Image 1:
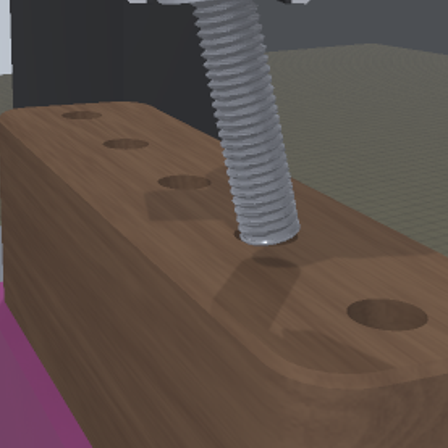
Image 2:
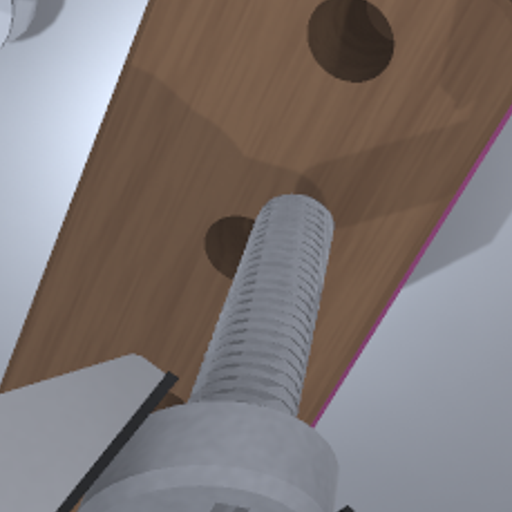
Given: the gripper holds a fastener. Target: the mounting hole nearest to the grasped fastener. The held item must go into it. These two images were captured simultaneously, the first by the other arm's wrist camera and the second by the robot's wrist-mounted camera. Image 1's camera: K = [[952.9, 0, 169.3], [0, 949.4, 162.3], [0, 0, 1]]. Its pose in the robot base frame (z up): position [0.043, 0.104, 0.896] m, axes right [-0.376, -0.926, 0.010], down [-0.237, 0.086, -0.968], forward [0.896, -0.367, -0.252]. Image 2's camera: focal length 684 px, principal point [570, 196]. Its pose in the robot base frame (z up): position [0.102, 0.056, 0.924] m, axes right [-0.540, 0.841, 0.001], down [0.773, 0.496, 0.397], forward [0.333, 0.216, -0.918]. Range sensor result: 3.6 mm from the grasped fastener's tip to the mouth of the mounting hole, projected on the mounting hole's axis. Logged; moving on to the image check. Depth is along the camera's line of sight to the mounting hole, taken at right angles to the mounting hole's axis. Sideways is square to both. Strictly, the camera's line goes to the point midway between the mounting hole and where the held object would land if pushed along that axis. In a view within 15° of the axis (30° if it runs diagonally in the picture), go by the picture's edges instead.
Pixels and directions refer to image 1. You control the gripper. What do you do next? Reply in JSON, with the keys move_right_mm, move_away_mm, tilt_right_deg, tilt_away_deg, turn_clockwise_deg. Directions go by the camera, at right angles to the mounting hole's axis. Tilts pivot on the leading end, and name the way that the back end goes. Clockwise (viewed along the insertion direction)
{"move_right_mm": -0.6, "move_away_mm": 9.9, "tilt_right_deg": 12, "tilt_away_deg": 5, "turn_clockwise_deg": 0}
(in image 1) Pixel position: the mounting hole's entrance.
[265, 235]
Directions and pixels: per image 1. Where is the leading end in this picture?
[270, 233]
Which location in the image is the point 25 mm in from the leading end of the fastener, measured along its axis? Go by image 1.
[232, 45]
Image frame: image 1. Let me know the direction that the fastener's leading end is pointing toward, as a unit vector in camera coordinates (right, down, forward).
[0.21, 0.93, 0.30]
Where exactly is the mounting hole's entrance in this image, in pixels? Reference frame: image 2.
[243, 250]
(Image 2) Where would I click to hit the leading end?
[296, 222]
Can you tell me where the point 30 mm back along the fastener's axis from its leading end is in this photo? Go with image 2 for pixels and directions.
[231, 452]
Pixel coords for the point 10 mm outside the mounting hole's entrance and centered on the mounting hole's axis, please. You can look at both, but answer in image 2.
[201, 295]
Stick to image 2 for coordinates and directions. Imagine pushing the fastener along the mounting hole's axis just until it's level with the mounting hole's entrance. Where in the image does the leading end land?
[308, 209]
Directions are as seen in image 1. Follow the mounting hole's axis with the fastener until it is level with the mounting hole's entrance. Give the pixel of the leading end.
[269, 260]
